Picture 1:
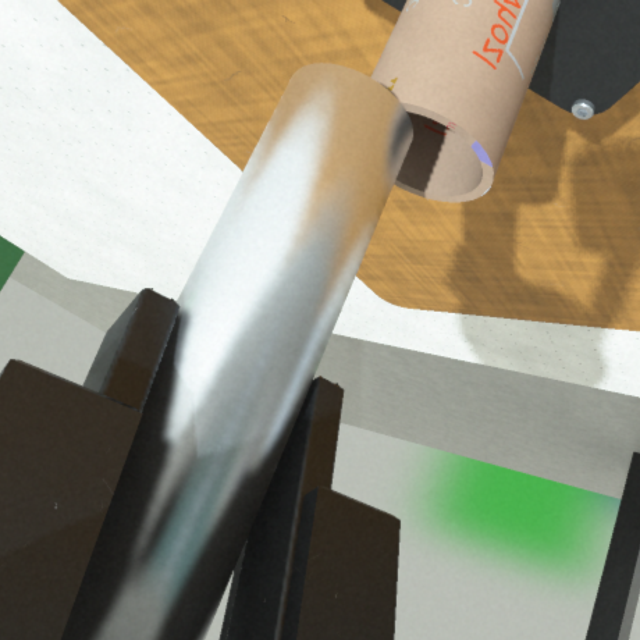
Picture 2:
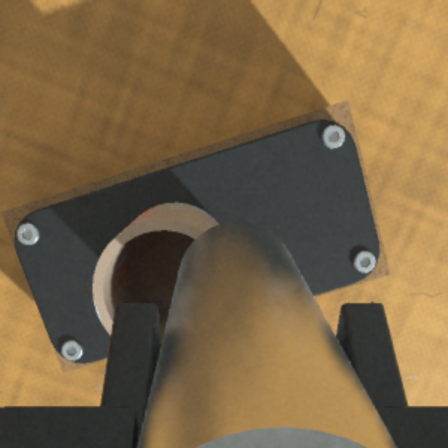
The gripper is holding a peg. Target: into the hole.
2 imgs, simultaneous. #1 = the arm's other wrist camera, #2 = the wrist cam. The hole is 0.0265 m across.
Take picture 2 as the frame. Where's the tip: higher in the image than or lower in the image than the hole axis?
higher

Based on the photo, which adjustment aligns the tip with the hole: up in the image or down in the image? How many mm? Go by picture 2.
down, 2.5 mm

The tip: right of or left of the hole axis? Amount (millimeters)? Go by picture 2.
right, 15.8 mm

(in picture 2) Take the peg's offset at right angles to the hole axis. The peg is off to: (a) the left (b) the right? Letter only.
b

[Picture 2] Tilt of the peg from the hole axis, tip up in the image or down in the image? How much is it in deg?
up, 2 degrees
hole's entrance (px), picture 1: (420, 156)
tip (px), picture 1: (351, 114)
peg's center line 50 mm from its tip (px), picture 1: (245, 342)
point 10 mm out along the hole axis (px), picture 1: (403, 196)
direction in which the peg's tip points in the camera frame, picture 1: [0.30, -0.89, 0.35]
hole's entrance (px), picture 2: (164, 291)
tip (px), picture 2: (237, 281)
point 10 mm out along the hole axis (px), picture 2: (160, 301)
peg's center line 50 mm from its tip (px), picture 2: (246, 350)
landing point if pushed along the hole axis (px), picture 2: (237, 280)
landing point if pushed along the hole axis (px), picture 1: (352, 111)

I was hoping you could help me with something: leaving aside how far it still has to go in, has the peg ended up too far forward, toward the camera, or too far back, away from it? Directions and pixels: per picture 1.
forward

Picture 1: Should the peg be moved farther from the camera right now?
Yes
